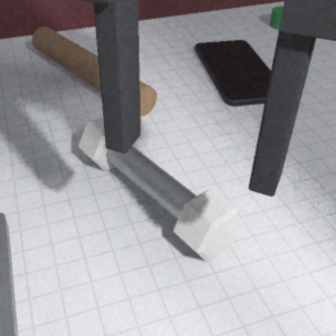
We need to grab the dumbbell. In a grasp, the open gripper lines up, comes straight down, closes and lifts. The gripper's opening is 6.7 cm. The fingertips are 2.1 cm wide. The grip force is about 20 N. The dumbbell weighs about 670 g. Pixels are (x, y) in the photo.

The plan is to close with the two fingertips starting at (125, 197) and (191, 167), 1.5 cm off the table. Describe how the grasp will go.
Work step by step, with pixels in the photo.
Way in: clear.
The fingers overlap it by 1.8 cm from their tips.
Width at the pads: 2.4 cm
Once gripped, the pads press on it head-on.
Weight: about 670 g
Center of mass: (152, 179), 0.0 cm horizontally from the middle of where it's gripped
The pads can hold that.
Answer: It's held firmly, and lifts cleanly.
